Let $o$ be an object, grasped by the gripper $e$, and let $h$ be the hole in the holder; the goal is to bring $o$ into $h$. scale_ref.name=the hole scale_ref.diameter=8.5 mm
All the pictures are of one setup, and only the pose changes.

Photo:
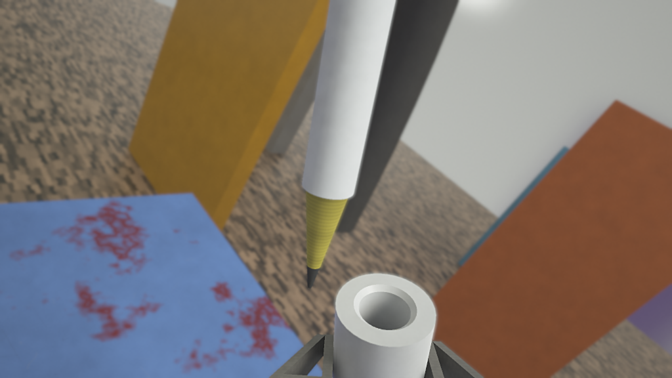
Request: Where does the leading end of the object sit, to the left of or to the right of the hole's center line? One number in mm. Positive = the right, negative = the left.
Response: -12.7
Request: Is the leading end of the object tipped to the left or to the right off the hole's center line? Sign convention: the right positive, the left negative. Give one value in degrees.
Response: -8
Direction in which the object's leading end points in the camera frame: [-0.17, 0.91, 0.39]

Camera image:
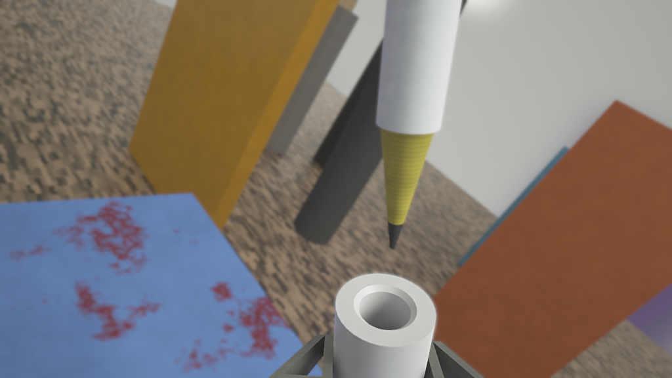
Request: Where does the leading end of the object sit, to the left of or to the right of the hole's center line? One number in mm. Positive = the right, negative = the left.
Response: 0.0
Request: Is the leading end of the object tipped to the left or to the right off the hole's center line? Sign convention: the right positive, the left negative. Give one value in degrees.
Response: 0
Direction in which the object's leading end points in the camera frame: [-0.03, 0.90, 0.44]

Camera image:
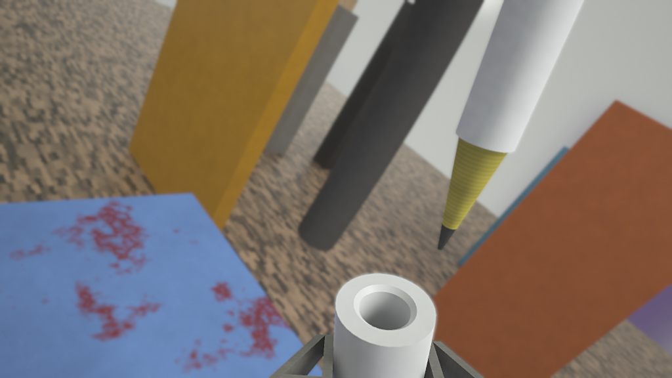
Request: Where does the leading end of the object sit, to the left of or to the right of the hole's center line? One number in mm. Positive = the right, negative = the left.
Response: +7.0
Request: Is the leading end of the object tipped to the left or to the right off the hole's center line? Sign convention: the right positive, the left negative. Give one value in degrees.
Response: -9
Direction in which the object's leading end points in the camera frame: [-0.19, 0.87, 0.47]
